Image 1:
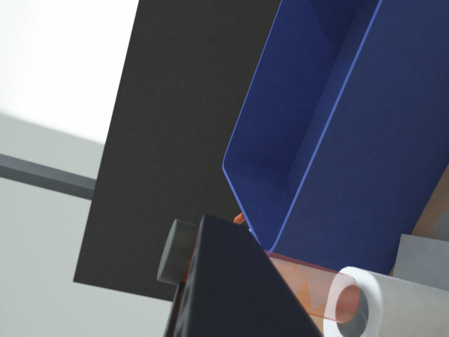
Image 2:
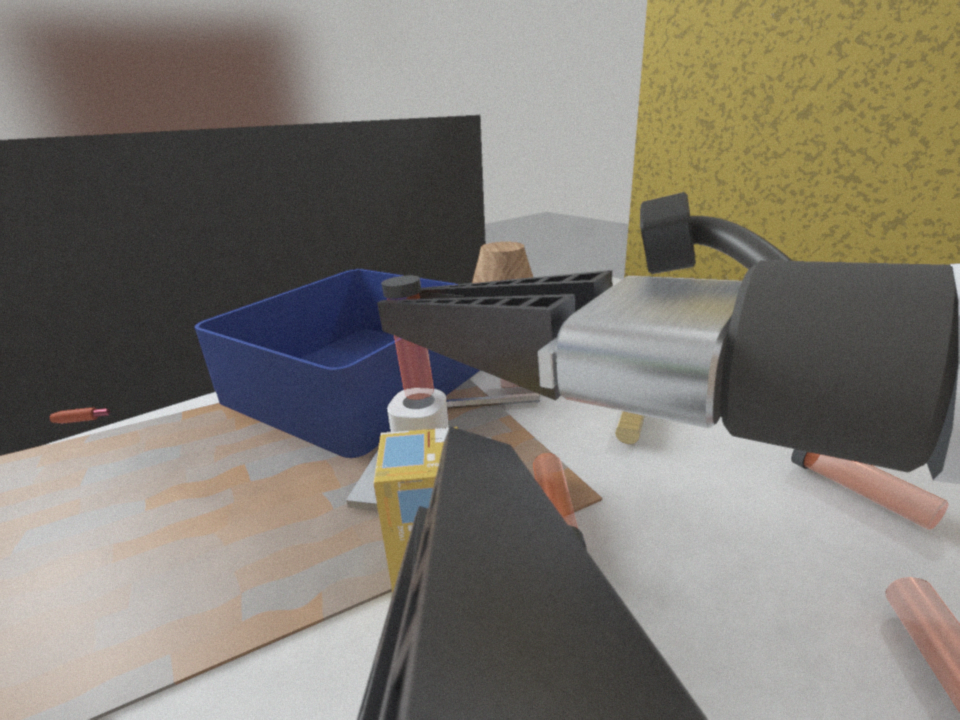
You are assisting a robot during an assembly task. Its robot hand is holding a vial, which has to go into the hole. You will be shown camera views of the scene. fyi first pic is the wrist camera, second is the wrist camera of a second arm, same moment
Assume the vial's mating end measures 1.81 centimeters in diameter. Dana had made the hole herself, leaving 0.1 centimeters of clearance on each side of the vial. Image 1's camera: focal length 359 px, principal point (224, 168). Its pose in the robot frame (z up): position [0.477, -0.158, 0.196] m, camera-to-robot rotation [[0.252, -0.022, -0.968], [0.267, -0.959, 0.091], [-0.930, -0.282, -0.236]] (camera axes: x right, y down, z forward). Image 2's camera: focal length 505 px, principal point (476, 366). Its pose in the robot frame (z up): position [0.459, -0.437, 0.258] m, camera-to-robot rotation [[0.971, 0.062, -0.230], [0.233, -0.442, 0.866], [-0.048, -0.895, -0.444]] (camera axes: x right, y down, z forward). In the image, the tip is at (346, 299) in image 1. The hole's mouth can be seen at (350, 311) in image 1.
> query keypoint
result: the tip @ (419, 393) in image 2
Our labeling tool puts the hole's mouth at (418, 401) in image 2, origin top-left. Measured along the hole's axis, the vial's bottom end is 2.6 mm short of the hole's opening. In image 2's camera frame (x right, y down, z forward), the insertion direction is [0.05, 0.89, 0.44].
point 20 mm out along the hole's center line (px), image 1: (305, 301)
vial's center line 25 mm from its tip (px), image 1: (288, 282)
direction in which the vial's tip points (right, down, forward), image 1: [0.94, 0.31, 0.17]
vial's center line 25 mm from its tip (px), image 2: (413, 357)
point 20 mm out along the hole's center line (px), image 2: (415, 372)
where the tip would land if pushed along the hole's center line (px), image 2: (420, 397)
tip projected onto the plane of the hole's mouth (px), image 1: (352, 300)
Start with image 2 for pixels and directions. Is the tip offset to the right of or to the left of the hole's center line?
right
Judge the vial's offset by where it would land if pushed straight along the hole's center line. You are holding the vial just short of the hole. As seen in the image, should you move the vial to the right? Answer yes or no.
No
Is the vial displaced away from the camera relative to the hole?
Yes
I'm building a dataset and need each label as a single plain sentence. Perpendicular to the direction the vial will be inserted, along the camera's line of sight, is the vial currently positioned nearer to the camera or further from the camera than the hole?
It is positioned further from the camera.
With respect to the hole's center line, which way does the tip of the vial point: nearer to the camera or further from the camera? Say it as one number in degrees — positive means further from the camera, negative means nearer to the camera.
-3
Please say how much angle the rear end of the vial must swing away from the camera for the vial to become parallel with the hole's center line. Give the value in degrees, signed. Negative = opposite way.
-3
